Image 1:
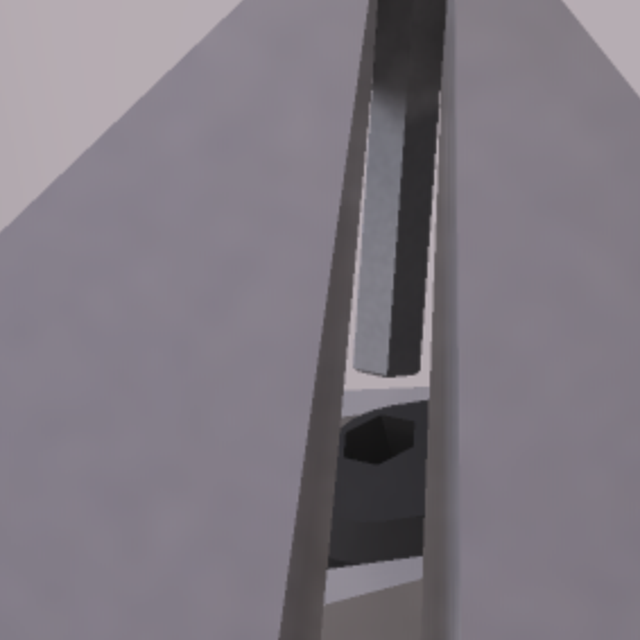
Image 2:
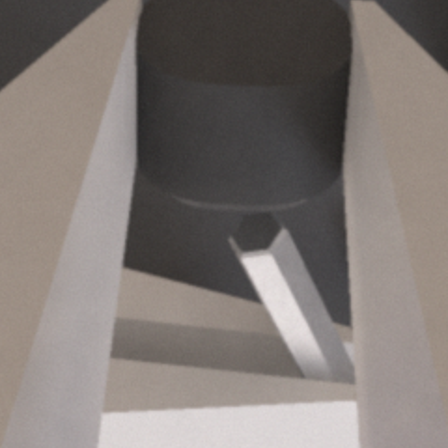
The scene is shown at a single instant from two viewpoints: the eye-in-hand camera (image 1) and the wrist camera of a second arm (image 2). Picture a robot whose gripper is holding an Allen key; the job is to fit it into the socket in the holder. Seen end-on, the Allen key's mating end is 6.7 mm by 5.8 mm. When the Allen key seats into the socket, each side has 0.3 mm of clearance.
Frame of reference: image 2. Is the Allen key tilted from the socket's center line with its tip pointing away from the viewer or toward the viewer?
toward
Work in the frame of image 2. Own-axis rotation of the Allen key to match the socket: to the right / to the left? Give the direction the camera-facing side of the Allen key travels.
right
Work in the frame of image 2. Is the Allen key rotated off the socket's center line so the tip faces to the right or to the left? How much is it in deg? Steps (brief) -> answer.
Tip at [256, 232]
30 mm back along its center line: [332, 380]
If it were straight, that would be at [247, 437]
The difference has a component of 83.2 px to the right
At about 8.39 px/mm, that's 83.2 / 8.39 = 9.9 mm
Its back end leans asin(9.9 / 30) = 19° that way, so its tip points to the left
So: 19 degrees left
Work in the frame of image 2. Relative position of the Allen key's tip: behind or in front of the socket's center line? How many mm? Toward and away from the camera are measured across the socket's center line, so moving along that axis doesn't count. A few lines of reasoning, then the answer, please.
Image 2: tip at [256, 232], socket at [270, 183]
Image 1: tip at [386, 368], socket at [379, 439]
Let g be the gap along the axis, d the offset away from image 2's camera, and s the offset to the right in image 2
s ≈ -1.2 mm
In image 2 it looks 5.4 mm out along the axis: 0.82 g - 0.57 d = 5.4
In image 1 it looks 2.1 mm across the axis (right is positive): 0.98 d + 0.18 s = 2.1
Solving: g = 8.2 mm, d = 2.4 mm
So: 2.4 mm behind
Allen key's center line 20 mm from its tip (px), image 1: [402, 142]
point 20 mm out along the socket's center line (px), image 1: [329, 252]
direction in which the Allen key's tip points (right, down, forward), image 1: [-0.07, 0.99, 0.13]
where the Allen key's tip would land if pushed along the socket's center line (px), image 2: [259, 169]
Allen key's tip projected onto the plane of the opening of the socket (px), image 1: [405, 443]
